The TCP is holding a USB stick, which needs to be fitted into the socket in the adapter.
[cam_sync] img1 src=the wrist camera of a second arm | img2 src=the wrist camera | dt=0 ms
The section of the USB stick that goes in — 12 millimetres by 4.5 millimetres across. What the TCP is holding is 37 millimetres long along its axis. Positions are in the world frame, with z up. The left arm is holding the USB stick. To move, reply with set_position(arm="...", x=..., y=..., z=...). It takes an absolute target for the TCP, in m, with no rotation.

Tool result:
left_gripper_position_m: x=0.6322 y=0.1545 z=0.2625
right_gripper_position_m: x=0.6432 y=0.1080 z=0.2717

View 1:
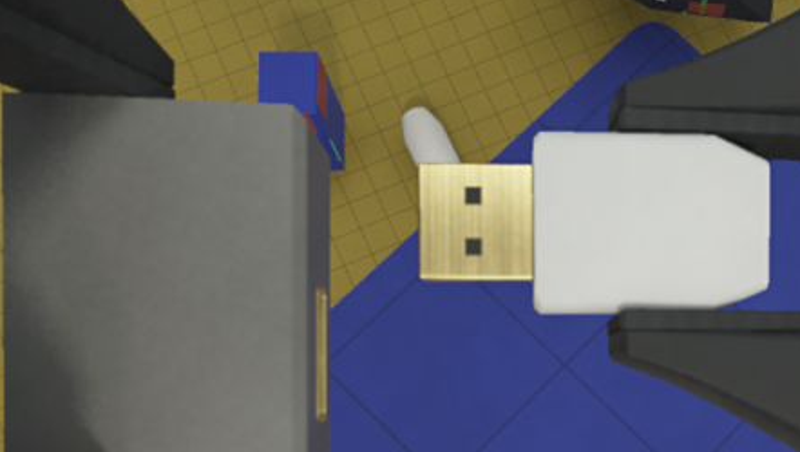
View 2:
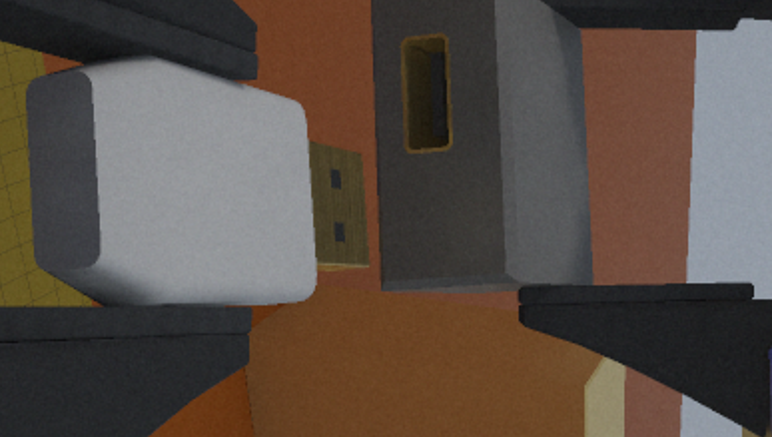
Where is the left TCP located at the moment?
x=0.6322 y=0.1545 z=0.2625
